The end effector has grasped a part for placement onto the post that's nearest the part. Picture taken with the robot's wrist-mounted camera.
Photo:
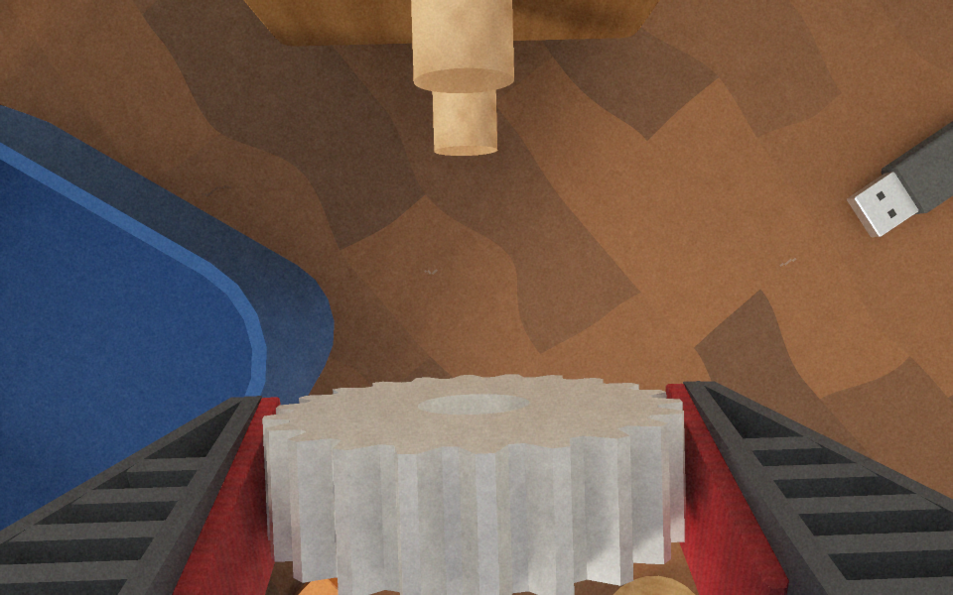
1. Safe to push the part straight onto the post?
Yes. It's lined up and straight, so guide it straight on.
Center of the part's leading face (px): (473, 403)
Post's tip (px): (464, 81)
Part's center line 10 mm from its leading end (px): (476, 489)
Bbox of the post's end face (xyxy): [413, 68, 514, 93]
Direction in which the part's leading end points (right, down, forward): [-0.03, -1.00, -0.04]
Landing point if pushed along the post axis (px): (464, 82)
